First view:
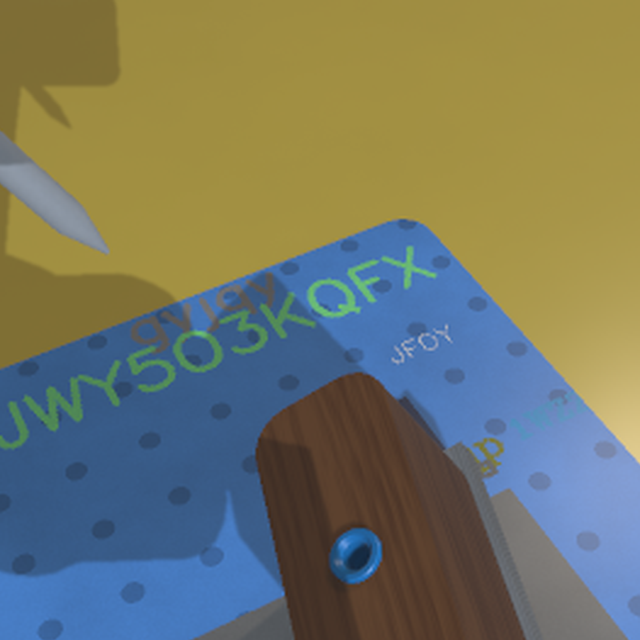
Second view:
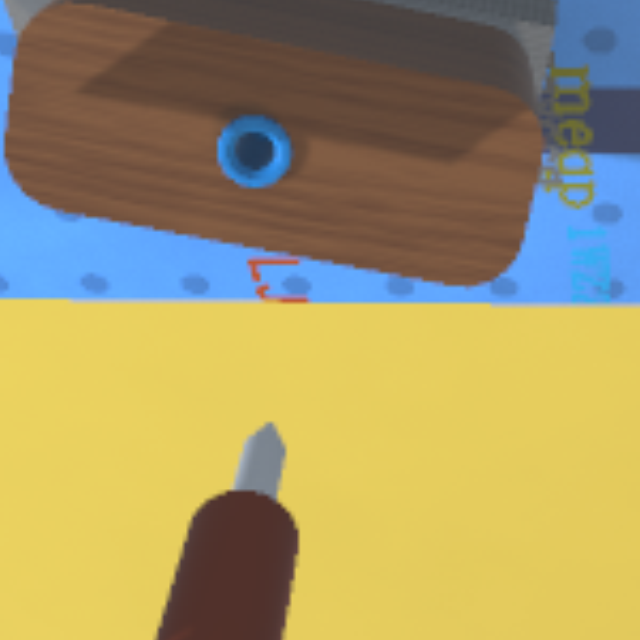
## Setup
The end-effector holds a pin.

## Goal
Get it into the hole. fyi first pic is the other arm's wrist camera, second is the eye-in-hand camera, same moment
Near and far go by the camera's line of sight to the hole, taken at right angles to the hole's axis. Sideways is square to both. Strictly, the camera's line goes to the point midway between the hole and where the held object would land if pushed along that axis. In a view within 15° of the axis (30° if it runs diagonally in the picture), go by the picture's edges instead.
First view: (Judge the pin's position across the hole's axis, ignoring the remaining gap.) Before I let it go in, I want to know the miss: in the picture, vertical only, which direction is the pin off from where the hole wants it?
Up
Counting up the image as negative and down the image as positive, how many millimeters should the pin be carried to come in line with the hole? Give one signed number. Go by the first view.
+14 mm
